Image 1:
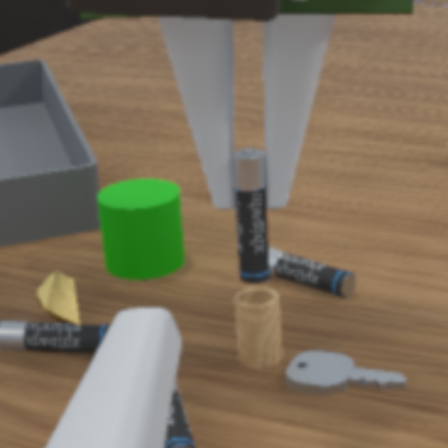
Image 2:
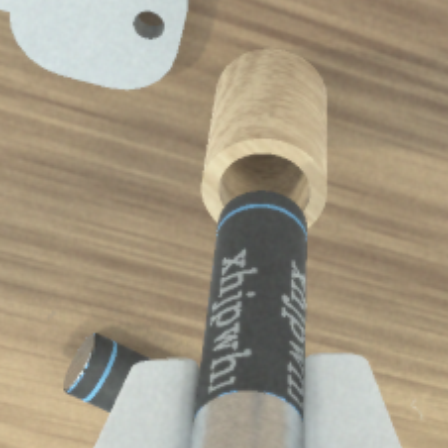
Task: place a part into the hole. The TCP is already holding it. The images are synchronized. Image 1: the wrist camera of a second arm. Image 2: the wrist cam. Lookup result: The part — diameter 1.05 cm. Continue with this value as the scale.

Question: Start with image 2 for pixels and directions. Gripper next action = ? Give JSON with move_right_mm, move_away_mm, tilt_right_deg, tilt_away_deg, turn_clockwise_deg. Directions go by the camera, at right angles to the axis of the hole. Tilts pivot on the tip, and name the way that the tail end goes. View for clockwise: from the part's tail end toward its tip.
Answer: {"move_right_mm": -0.1, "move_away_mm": 0.0, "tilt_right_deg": 0, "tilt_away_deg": 0, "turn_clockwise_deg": 0}

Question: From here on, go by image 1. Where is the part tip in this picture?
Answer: (255, 278)

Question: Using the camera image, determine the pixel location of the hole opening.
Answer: (256, 297)

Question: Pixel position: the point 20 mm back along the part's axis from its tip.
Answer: (251, 222)

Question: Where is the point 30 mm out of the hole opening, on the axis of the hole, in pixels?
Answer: (251, 214)

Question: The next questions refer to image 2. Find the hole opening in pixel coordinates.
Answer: (264, 191)

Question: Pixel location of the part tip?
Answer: (262, 225)

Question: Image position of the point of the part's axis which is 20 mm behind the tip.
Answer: (255, 338)

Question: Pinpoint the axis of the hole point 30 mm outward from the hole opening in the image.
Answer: (252, 357)

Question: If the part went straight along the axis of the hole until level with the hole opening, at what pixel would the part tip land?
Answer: (265, 191)

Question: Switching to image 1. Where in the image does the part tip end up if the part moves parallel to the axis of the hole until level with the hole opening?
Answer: (256, 297)
